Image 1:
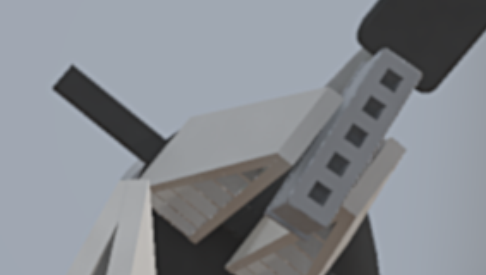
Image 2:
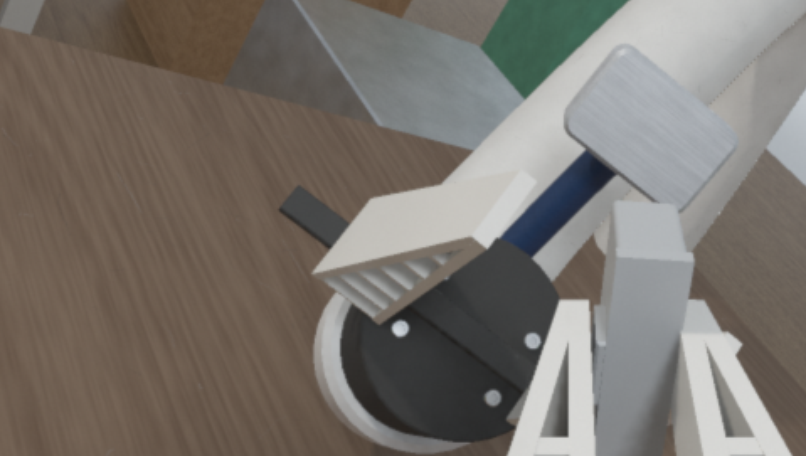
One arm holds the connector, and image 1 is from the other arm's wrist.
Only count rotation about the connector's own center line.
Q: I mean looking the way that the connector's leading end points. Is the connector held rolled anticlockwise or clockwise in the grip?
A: Clockwise
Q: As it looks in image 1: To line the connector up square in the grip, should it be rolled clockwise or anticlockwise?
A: Clockwise
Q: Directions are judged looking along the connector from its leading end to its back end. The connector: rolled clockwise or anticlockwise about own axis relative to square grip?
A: Anticlockwise
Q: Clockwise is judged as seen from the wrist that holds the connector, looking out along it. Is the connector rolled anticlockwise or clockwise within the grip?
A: Clockwise
